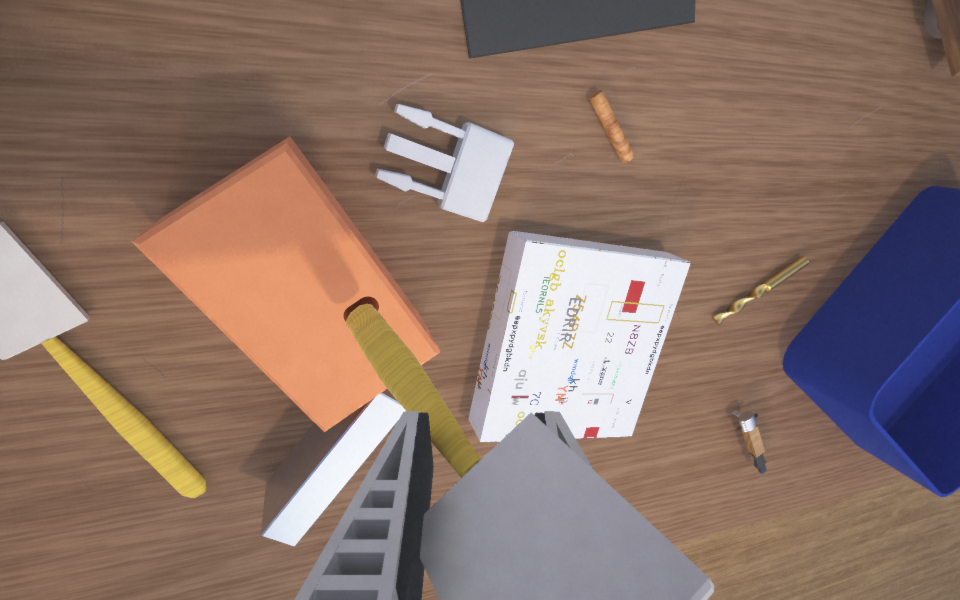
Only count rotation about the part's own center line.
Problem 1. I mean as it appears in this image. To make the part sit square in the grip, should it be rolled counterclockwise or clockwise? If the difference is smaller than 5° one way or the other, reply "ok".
Clockwise
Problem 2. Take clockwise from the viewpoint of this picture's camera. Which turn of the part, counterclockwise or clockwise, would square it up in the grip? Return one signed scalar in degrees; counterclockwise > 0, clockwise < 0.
-34
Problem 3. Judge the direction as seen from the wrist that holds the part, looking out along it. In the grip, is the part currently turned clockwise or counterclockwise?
Counterclockwise
